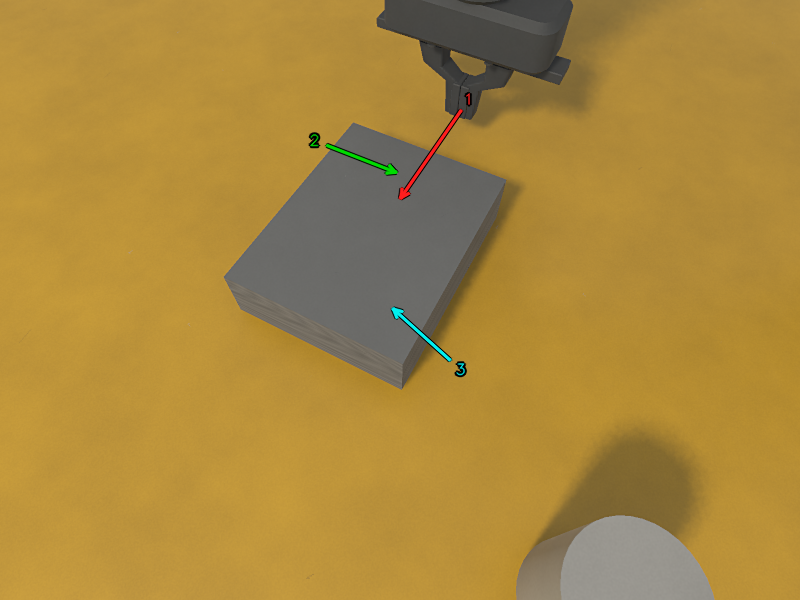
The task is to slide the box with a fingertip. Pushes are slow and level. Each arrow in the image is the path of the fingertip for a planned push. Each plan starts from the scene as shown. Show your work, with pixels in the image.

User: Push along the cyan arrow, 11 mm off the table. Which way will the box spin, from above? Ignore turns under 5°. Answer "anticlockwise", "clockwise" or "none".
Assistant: Center of mass: (375, 243)
Path: (449, 359) to (393, 309)
Looking along the push, its line passes 19 mm left of the center of mass.
Pushing on the left turns it clockwise.
Answer: clockwise

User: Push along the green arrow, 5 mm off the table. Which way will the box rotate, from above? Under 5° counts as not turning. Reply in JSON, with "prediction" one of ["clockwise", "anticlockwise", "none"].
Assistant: Center of mass: (375, 243)
Path: (327, 145) to (395, 172)
Looking along the push, its line passes 63 mm left of the center of mass.
Pushing on the left turns it clockwise.
Answer: {"prediction": "clockwise"}
